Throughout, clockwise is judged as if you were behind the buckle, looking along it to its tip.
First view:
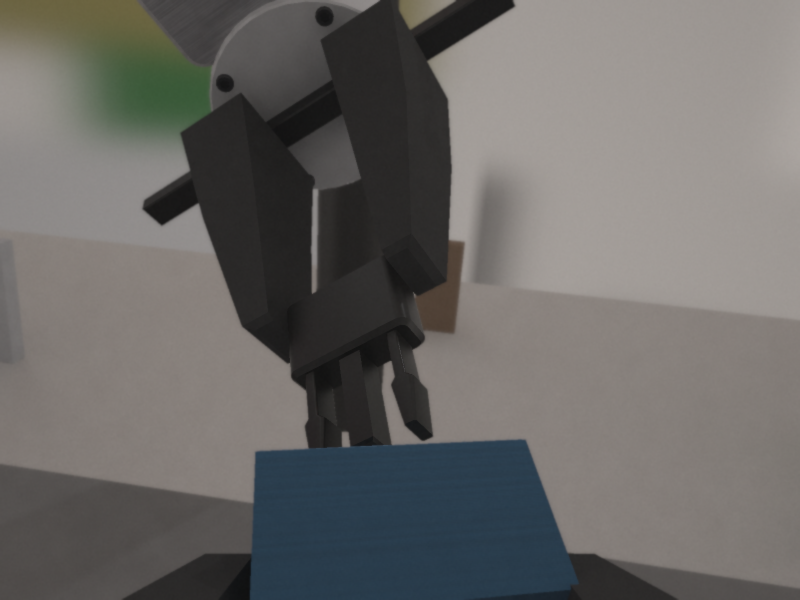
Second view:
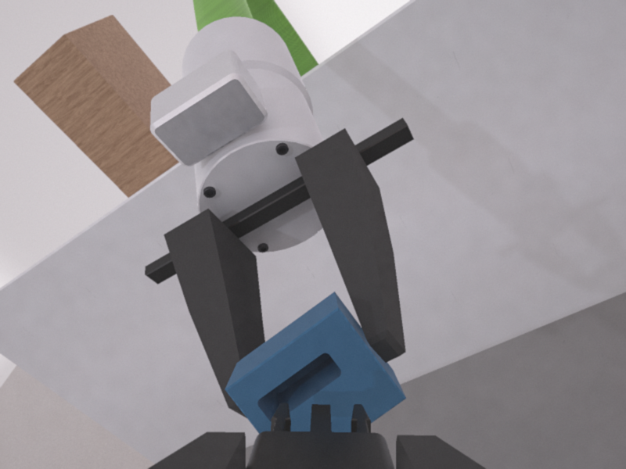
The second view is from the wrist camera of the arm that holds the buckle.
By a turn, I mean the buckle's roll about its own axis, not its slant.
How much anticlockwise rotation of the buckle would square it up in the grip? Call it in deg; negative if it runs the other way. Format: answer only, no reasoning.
0
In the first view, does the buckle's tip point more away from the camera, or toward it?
toward
